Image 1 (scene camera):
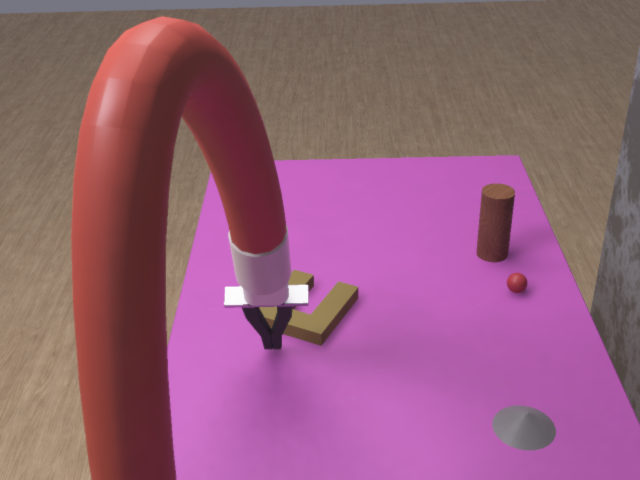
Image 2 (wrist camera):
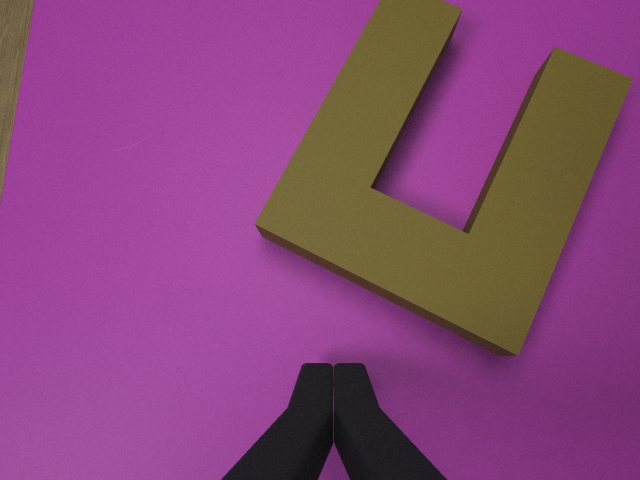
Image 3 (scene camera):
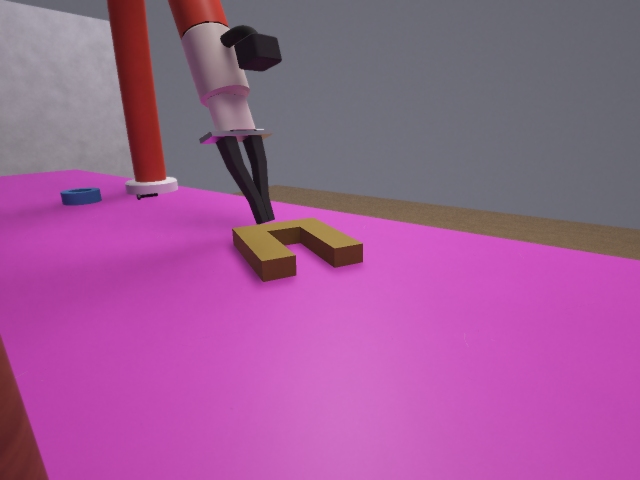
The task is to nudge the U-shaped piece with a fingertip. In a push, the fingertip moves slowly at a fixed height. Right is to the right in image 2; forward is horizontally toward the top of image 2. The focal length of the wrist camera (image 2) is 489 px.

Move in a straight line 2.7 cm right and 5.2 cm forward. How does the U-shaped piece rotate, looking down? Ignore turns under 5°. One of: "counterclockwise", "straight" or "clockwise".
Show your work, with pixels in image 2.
The push goes from (333, 381) to (411, 221).
In image 2, it goes mostly up.
The center of mass is at (436, 172).
The push's line passes through the center of mass.
Pushing up, through the center of mass, slides it with almost no turn.
Answer: straight
